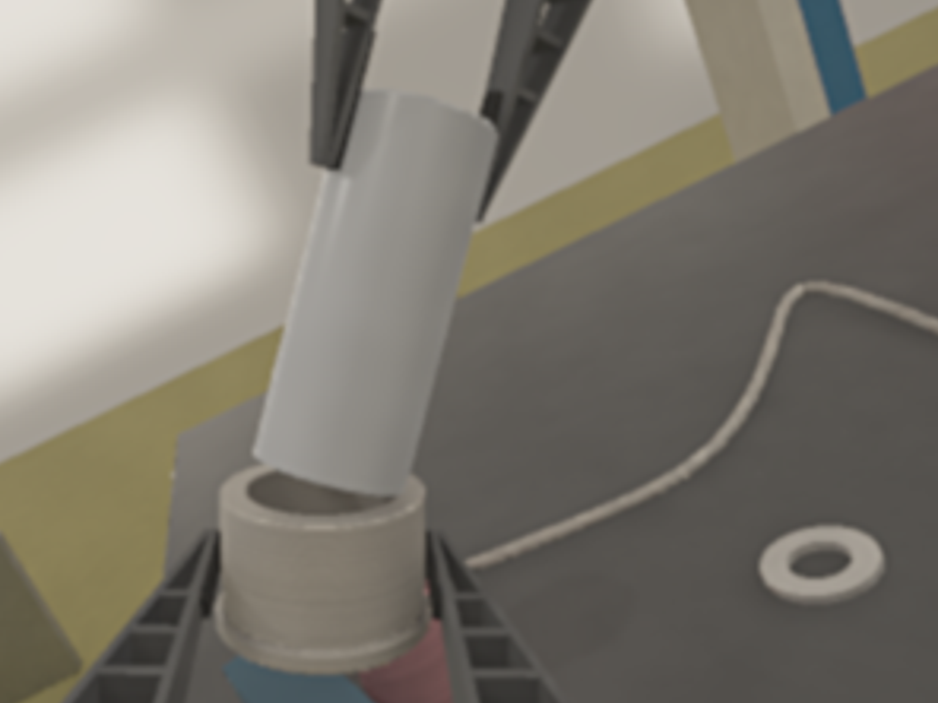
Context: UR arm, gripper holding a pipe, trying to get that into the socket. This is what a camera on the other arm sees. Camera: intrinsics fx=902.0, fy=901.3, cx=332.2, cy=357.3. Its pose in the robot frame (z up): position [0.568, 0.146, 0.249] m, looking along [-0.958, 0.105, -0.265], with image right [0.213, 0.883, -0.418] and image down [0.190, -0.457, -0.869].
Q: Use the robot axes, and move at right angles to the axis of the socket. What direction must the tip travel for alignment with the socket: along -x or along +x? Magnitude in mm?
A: -x, 4.1 mm
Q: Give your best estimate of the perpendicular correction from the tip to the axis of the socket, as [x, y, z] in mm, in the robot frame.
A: [-4.1, -0.5, 0.2]
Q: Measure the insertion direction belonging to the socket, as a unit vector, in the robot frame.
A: [0.00, -0.42, -0.91]
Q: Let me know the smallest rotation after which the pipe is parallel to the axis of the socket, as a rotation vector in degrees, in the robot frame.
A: [16, 5, -2]
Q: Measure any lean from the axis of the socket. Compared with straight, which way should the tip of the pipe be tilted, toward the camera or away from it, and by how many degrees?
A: Away from the camera, 8.8°
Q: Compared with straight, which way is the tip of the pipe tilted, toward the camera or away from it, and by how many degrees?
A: Toward the camera, 8.8°
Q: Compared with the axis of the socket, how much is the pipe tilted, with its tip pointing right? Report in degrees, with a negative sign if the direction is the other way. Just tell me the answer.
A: -14.8
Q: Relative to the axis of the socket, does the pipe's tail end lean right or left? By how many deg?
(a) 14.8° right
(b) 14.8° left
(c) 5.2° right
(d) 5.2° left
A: a
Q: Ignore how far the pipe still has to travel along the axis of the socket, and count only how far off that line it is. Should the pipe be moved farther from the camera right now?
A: Yes
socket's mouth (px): (322, 487)
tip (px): (329, 471)
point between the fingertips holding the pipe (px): (399, 194)
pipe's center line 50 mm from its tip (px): (392, 227)
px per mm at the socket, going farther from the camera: 1.6
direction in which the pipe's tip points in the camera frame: [-0.25, 0.97, 0.04]
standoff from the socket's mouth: 4.8 mm
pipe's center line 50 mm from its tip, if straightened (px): (327, 218)
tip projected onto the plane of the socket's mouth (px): (329, 494)
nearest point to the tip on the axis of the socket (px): (322, 465)
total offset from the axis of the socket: 4.1 mm
